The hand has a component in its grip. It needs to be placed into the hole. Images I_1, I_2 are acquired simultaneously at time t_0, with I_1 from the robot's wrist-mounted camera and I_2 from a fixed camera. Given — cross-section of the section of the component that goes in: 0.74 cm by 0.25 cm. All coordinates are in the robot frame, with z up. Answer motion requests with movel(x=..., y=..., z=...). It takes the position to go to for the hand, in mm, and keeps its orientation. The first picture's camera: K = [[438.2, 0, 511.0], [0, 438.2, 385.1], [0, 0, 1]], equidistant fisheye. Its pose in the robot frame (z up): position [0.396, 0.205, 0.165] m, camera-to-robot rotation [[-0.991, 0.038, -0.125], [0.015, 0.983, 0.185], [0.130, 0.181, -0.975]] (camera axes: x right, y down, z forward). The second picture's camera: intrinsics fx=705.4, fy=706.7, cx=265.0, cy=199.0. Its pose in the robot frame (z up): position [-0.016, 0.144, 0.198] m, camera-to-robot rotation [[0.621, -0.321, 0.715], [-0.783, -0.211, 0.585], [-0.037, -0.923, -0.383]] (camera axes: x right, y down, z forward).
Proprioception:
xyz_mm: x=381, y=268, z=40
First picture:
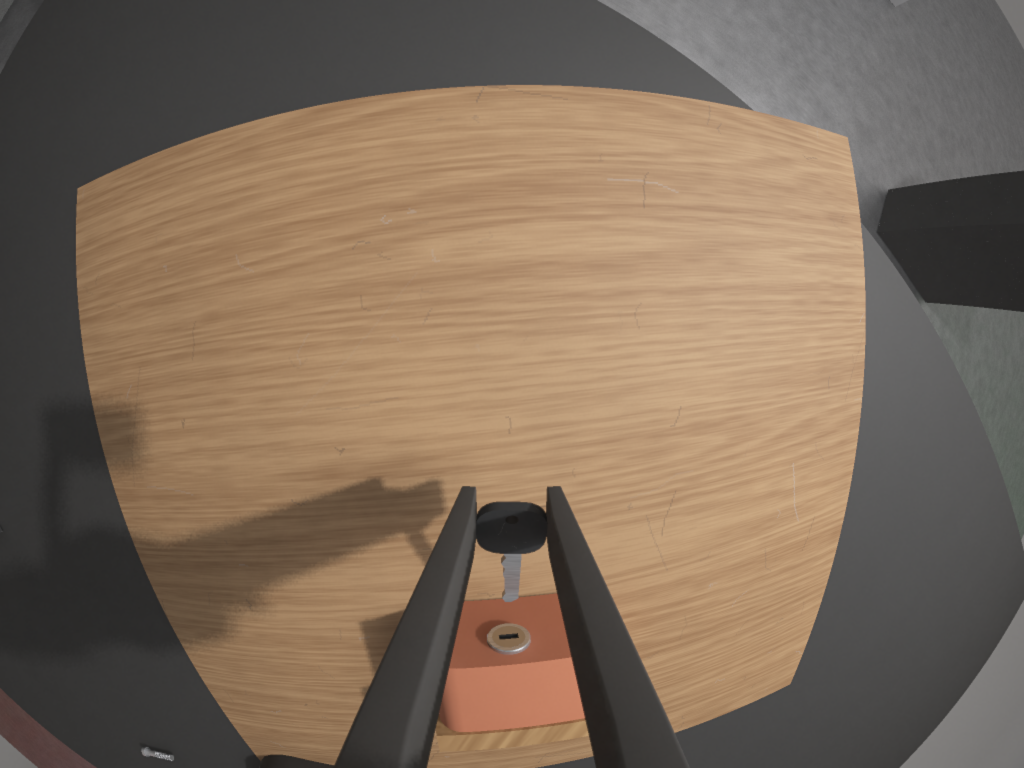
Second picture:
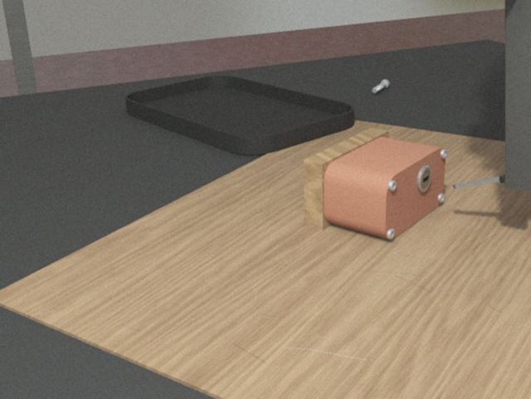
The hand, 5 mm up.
movel(x=381, y=268, z=45)
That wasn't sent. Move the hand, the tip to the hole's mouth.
movel(x=381, y=288, z=41)
